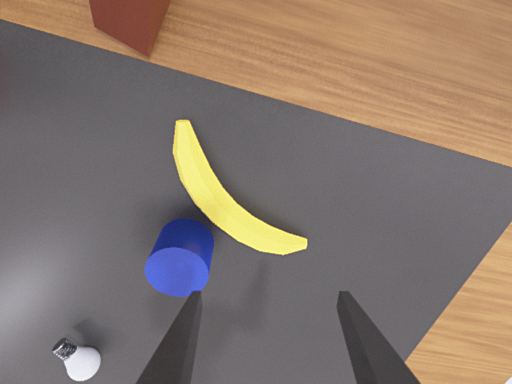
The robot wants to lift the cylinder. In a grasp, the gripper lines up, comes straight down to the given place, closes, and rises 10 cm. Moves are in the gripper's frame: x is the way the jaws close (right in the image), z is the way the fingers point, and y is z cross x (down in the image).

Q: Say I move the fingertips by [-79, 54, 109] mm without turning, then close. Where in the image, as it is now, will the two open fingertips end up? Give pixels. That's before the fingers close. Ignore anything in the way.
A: [130, 248] and [205, 248]

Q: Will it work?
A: No
